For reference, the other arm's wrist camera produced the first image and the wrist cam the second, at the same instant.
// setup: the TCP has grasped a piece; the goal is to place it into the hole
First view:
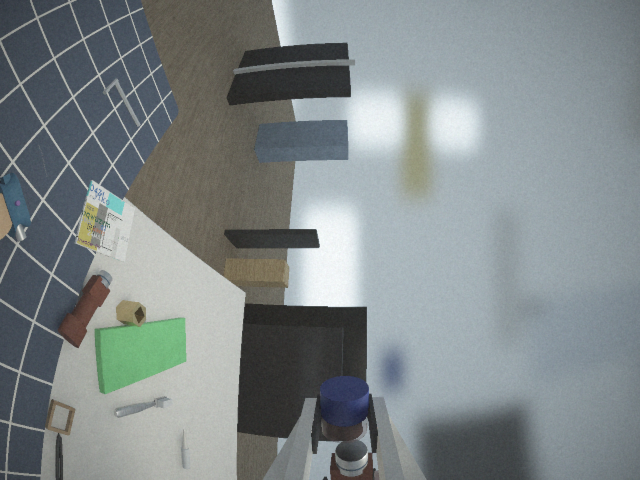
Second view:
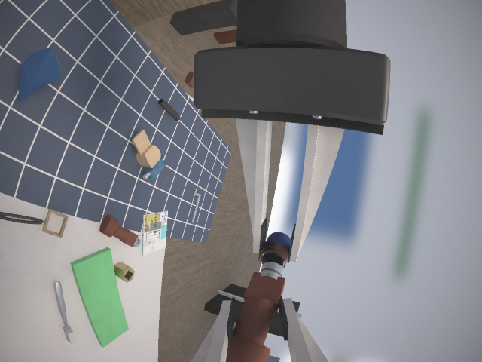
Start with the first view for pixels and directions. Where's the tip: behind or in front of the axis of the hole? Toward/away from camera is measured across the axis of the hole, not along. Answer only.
in front
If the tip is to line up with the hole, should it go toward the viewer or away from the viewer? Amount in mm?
away, 3.7 mm
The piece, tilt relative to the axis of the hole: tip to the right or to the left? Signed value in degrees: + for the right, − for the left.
-2
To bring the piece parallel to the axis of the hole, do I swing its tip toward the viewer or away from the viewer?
away
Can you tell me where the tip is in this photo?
(351, 450)
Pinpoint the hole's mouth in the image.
(344, 429)
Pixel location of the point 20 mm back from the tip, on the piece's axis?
(351, 472)
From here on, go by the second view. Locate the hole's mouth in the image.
(271, 261)
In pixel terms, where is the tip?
(272, 269)
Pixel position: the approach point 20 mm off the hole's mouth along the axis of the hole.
(263, 281)
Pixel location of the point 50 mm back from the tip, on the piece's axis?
(249, 335)
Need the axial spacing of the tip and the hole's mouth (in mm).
10.7 mm
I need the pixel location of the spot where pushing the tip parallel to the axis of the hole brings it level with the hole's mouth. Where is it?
(276, 258)
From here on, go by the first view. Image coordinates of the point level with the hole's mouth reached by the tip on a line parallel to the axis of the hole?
(351, 434)
